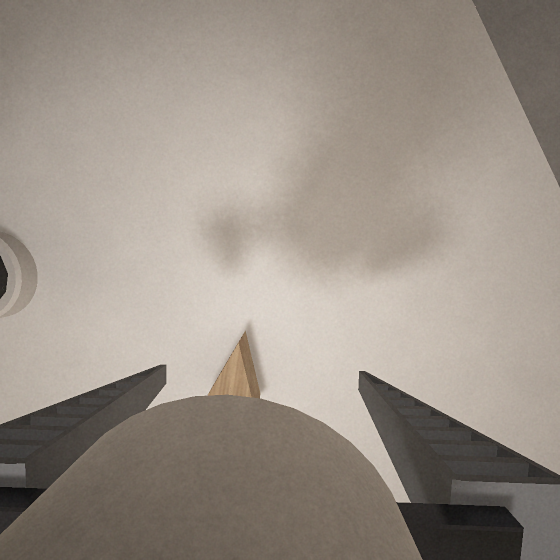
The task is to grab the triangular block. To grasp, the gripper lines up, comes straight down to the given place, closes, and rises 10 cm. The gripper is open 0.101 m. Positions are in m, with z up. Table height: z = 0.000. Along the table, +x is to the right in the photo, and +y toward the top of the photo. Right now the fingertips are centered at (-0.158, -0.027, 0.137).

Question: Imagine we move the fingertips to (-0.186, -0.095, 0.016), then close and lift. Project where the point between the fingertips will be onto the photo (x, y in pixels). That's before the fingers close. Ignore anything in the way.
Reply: (244, 389)

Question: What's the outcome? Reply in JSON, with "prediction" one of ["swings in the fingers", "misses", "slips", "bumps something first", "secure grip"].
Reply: {"prediction": "secure grip"}

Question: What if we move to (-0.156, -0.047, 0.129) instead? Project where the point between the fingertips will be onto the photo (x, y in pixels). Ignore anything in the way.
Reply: (267, 405)

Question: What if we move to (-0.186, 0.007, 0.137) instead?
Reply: (207, 313)

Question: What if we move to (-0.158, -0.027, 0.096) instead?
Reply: (267, 350)

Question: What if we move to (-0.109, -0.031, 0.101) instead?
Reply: (341, 358)

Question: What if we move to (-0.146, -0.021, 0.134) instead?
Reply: (284, 363)

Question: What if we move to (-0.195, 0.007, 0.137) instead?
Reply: (191, 313)

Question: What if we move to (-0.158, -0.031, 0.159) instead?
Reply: (258, 406)
